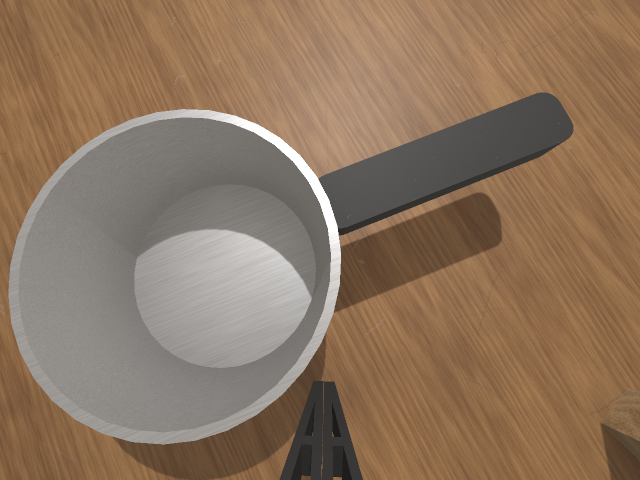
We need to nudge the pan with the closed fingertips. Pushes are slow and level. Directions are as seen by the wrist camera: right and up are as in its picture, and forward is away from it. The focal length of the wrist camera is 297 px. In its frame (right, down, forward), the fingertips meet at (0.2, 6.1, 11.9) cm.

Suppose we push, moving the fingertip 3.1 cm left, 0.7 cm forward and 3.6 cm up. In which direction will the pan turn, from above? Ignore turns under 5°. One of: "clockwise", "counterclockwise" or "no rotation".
no rotation
